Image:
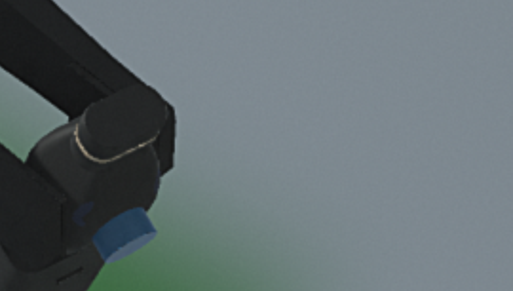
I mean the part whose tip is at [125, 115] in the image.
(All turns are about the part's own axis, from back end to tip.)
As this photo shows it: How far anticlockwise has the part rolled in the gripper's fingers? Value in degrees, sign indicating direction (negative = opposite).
-11.0

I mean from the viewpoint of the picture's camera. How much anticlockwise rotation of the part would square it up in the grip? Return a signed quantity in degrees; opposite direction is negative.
11.0

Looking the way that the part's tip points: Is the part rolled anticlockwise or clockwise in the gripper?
Anticlockwise

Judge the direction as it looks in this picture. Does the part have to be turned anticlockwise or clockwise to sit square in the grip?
Anticlockwise
